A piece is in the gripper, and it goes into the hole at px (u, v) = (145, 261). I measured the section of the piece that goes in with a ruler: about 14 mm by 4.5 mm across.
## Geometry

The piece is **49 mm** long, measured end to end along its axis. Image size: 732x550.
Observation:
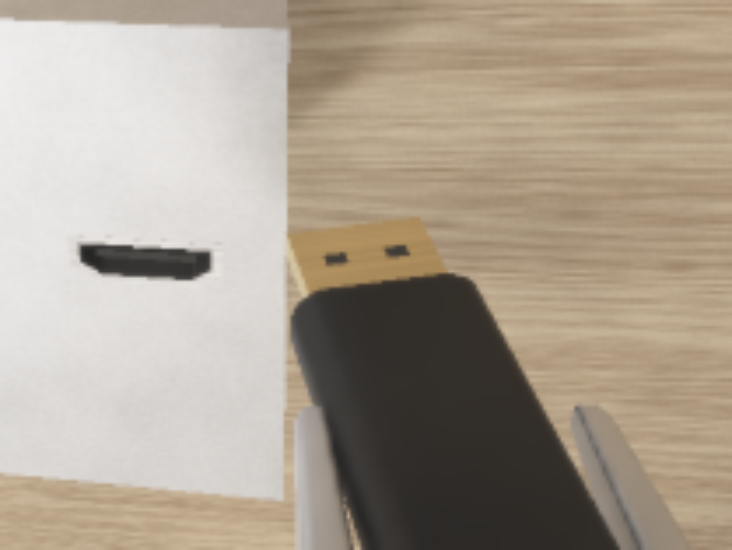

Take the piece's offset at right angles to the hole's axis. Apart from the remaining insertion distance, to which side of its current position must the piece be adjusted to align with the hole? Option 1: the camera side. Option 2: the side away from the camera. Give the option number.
2
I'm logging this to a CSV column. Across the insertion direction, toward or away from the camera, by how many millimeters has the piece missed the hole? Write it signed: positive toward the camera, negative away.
9
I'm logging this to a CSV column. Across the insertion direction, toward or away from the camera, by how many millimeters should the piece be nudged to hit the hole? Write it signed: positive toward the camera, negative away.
-9
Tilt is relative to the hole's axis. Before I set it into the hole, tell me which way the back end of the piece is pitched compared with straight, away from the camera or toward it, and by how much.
Toward the camera by 9°
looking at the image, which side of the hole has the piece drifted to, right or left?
right
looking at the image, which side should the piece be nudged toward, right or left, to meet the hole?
left
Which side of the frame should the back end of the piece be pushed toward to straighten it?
Left
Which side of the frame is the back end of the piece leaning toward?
Right
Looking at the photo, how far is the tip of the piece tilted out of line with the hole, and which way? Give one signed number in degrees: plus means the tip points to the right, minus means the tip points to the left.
-14°
